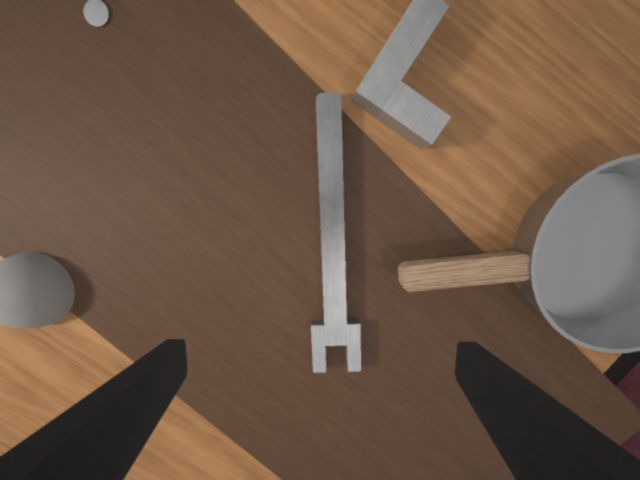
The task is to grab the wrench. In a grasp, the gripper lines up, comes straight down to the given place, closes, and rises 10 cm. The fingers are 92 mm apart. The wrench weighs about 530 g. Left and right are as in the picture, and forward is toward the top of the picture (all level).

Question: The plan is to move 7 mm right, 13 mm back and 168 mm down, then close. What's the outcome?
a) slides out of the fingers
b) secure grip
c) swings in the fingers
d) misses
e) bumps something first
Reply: b

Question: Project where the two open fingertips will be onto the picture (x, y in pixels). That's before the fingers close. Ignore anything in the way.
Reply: [278, 266] and [380, 267]

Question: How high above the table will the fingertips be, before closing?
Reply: 6 mm
